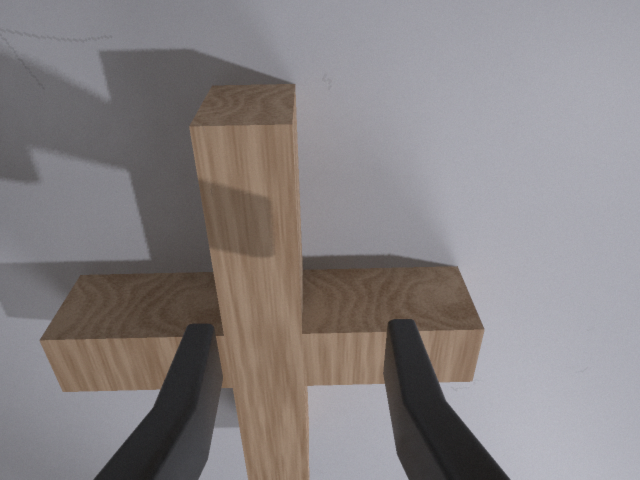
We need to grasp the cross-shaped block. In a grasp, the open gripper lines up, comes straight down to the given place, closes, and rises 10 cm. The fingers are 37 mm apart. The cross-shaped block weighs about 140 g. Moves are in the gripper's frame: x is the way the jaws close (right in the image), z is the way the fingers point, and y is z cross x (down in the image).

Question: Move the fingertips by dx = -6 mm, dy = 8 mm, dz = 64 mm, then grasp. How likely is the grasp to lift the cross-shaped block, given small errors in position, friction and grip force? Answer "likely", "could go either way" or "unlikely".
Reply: could go either way

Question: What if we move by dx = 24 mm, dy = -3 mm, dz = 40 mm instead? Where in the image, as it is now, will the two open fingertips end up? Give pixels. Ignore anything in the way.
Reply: (320, 242) and (449, 239)

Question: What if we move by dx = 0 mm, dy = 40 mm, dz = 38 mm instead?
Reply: (251, 355) and (362, 352)
